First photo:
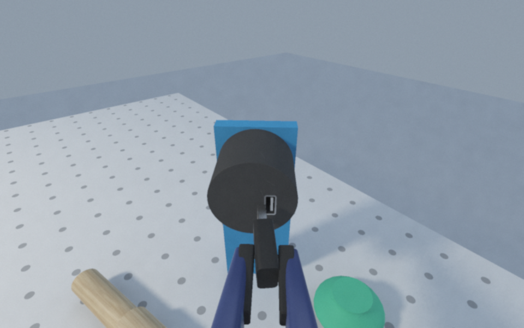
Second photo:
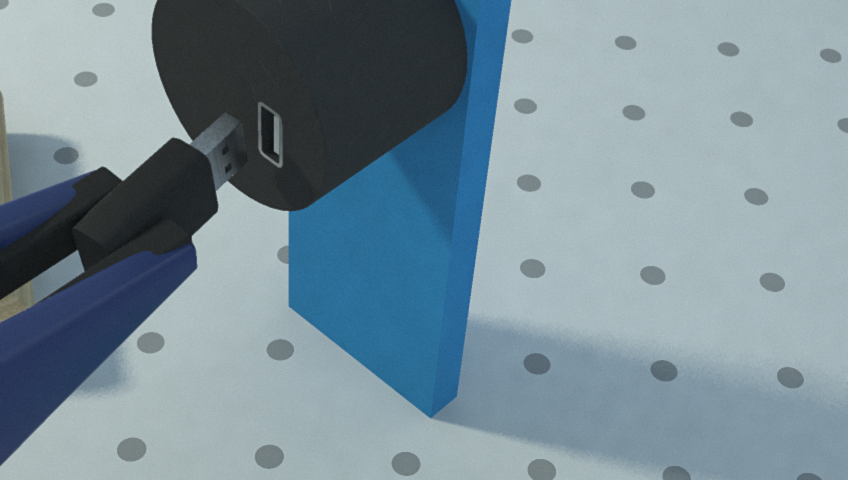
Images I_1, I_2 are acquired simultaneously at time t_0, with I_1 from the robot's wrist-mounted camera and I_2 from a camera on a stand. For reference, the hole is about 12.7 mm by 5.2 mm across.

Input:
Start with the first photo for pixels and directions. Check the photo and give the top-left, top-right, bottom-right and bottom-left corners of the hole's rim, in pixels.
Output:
(265, 196), (275, 196), (274, 213), (265, 213)
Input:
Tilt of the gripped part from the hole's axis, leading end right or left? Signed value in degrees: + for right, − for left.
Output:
-6
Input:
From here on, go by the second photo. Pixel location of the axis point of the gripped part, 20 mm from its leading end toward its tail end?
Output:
(168, 199)
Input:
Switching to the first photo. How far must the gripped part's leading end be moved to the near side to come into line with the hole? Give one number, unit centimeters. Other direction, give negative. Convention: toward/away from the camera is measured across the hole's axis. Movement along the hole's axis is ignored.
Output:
0.11
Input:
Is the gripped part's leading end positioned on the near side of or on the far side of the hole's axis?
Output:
far side
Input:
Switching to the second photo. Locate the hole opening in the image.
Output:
(270, 135)
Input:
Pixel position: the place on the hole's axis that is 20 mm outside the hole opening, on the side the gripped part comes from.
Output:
(193, 184)
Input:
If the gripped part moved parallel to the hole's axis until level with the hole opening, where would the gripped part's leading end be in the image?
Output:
(253, 126)
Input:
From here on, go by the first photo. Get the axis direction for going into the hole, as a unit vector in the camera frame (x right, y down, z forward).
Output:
[0.03, -0.53, 0.85]
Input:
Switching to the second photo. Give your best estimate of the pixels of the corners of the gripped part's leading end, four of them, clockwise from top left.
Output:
(225, 111), (242, 121), (248, 161), (232, 151)
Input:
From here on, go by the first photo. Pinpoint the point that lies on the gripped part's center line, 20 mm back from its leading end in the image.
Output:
(264, 242)
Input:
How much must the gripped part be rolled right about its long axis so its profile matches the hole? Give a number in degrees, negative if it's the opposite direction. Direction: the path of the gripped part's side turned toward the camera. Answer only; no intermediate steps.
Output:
0
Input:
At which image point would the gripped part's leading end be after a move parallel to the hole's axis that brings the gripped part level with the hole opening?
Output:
(261, 206)
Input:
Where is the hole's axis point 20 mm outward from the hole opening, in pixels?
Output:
(270, 231)
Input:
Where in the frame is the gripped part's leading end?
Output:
(261, 211)
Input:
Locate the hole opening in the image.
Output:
(270, 205)
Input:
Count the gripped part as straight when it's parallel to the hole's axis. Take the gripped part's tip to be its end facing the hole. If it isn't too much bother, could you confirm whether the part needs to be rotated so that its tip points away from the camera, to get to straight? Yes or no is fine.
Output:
Yes
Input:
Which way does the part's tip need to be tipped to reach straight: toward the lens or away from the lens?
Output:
Away from the lens, by 7°.
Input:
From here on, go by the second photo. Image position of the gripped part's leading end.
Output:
(237, 136)
